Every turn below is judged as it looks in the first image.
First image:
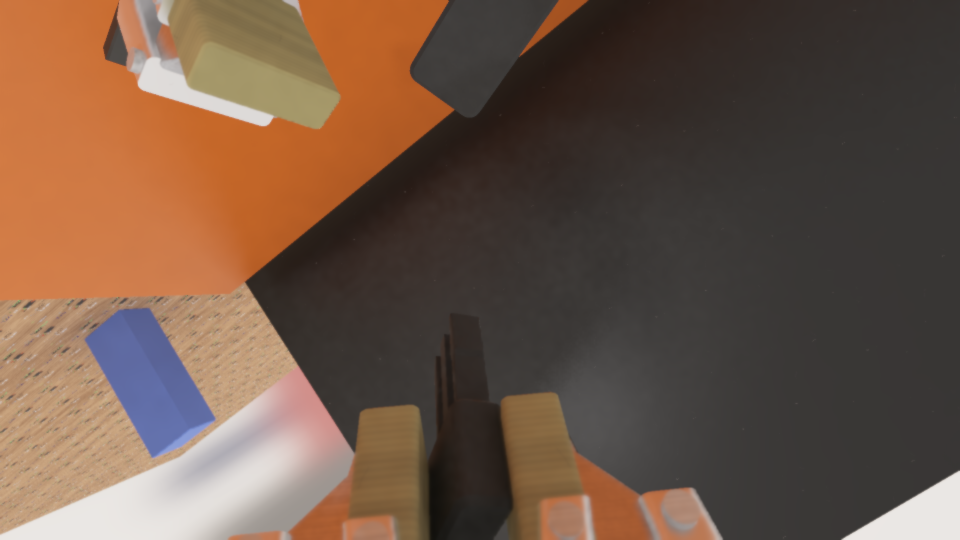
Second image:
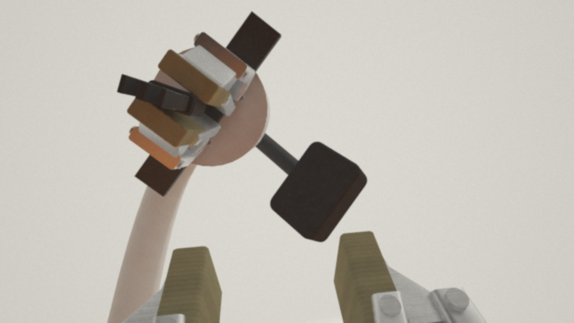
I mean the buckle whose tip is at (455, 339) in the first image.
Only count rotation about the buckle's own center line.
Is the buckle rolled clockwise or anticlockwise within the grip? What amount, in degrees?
18° clockwise
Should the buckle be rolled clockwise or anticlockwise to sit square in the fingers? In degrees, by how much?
18° anticlockwise
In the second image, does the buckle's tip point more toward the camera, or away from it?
toward
